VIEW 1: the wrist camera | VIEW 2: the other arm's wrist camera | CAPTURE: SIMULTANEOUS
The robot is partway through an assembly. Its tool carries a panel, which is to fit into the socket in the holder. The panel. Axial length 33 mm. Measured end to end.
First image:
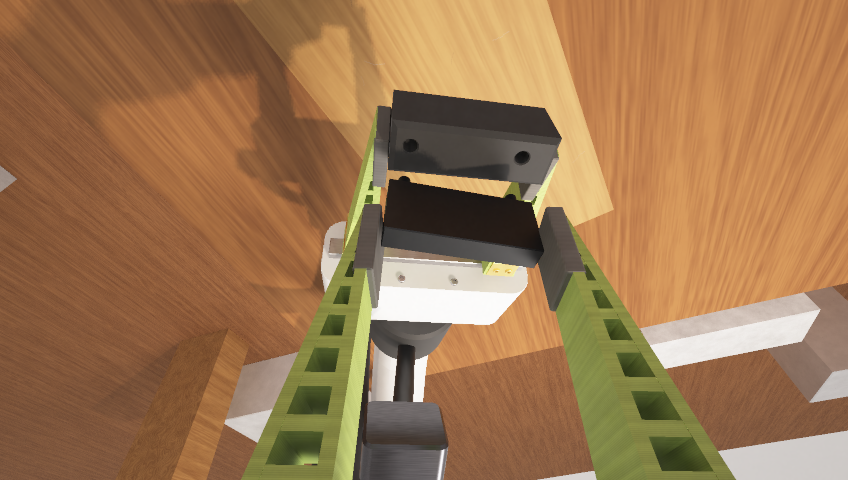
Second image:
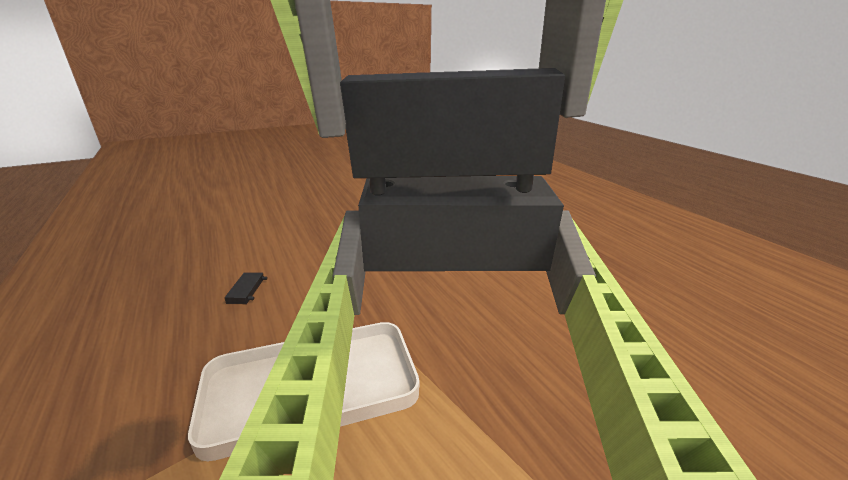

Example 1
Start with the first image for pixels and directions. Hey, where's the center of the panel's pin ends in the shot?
(458, 188)
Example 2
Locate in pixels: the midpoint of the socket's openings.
(467, 152)
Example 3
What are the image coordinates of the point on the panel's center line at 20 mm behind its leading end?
(460, 222)
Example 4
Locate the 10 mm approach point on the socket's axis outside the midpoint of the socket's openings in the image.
(470, 167)
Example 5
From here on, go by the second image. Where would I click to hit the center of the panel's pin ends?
(450, 191)
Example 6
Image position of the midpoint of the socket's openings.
(449, 183)
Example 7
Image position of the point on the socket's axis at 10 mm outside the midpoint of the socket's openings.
(450, 155)
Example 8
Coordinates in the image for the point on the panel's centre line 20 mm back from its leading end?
(450, 126)
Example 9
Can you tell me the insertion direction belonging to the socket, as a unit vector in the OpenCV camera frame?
[-0.01, 0.86, 0.51]
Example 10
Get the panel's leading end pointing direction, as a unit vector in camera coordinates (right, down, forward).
[0.04, 0.84, 0.54]
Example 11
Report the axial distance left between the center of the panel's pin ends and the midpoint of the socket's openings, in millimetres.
3
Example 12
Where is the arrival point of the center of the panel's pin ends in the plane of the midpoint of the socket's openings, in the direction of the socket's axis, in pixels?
(449, 201)
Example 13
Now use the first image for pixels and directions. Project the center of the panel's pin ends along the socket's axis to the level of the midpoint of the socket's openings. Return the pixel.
(457, 183)
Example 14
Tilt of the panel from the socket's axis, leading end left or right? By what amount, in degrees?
3 degrees right
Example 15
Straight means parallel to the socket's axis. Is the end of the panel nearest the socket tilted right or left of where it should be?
right
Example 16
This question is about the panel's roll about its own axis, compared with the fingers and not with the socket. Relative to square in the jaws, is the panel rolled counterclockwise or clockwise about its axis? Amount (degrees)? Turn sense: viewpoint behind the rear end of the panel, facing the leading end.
11 degrees clockwise
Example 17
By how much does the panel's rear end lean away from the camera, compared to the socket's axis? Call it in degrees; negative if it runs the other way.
+1
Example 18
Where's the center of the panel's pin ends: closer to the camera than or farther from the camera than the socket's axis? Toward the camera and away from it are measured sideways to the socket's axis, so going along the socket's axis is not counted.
farther
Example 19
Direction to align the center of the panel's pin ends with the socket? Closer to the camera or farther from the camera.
closer
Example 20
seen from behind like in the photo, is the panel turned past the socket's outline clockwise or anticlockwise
clockwise
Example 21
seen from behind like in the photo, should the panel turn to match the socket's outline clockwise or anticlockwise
anticlockwise
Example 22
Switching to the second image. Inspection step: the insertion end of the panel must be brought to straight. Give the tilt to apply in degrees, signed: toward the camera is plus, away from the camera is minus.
2°
